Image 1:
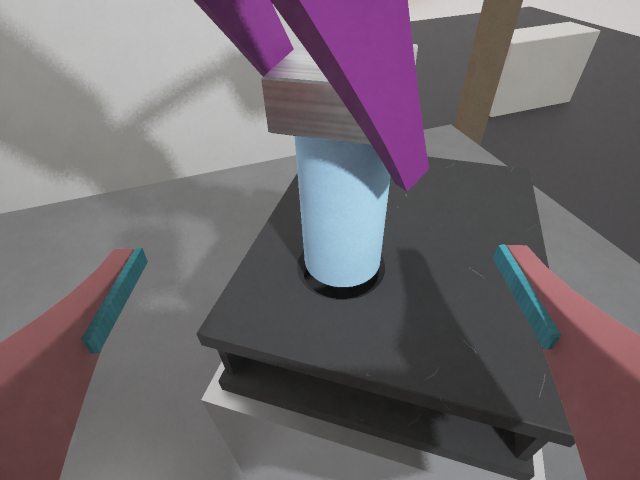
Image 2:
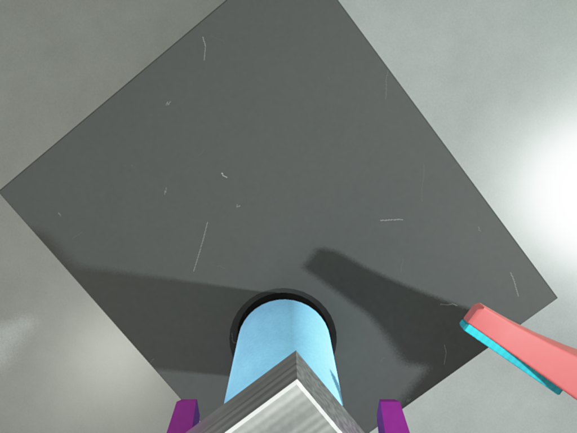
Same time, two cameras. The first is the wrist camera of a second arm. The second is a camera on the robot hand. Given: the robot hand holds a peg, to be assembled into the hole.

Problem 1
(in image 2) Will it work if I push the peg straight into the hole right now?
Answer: Yes. It's lined up and straight, so guide it straight in.
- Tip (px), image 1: x=342, y=257
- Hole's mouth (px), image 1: x=340, y=265
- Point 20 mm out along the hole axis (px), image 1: x=341, y=223
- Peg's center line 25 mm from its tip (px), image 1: x=343, y=202
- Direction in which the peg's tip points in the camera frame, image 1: [0.03, 0.73, 0.69]
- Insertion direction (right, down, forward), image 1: [0.03, 0.73, 0.68]
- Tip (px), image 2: x=284, y=343
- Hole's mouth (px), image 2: x=283, y=339
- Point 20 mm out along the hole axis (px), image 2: x=282, y=368
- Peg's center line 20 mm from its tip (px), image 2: x=283, y=374
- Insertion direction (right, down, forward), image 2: [0.00, -0.17, 0.99]
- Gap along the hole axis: 3.8 mm
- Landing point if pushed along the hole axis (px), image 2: x=284, y=338
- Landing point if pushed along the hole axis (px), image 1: x=342, y=265
